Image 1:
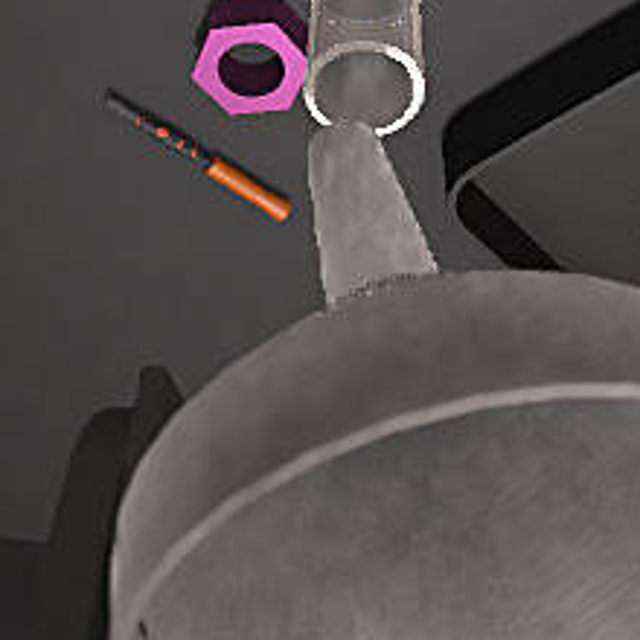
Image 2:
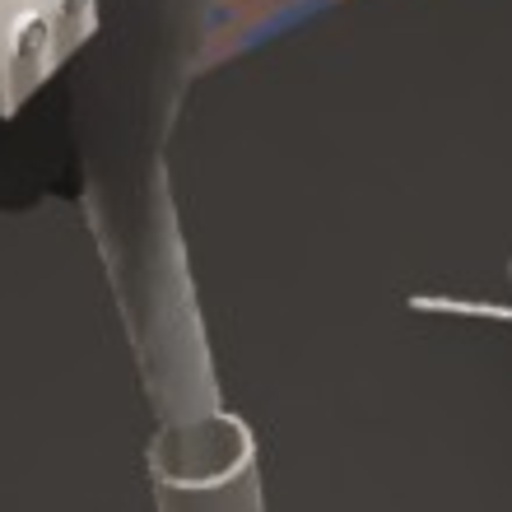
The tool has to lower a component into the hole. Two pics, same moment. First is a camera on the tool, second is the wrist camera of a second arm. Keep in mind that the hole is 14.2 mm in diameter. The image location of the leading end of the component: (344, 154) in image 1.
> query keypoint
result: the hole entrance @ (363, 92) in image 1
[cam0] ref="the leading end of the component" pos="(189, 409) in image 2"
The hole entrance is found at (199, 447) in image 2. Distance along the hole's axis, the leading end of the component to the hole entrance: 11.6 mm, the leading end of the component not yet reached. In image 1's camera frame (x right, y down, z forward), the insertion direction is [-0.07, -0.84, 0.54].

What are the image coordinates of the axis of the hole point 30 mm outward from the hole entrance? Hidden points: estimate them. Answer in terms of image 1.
(362, 242)
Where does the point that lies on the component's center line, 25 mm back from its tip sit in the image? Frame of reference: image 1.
(371, 247)
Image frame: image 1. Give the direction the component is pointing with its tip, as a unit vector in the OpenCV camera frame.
[-0.22, -0.66, 0.72]
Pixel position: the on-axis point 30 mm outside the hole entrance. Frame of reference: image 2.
(173, 306)
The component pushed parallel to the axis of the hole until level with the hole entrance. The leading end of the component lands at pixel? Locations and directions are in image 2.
(199, 461)
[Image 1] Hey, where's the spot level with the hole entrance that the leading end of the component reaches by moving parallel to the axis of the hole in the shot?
(346, 102)
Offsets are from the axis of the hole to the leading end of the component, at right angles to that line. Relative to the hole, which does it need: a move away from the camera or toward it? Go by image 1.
toward
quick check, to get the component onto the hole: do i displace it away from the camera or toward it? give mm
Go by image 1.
toward the camera, 1.8 mm
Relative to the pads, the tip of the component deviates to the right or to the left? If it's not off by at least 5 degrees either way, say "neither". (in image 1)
left
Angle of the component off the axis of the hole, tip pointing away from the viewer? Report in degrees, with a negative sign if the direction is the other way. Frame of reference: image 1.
15
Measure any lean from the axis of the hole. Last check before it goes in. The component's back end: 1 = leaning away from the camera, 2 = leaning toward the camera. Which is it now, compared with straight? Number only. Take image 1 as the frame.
2
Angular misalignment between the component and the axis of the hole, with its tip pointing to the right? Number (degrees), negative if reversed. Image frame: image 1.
-8
